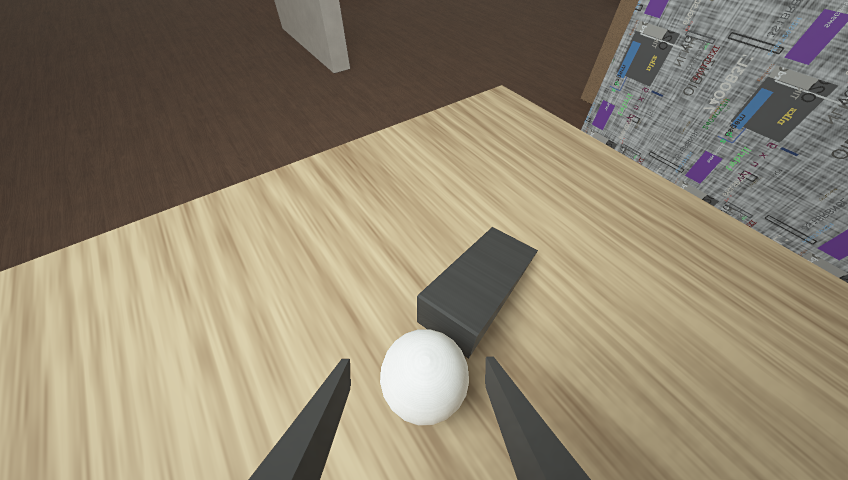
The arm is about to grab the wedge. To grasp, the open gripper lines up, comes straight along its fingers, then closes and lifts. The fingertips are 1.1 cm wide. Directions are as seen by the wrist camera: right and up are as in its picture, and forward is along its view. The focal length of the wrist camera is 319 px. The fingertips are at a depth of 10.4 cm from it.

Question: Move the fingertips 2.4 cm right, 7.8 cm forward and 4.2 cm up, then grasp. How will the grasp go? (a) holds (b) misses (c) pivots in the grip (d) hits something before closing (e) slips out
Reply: b
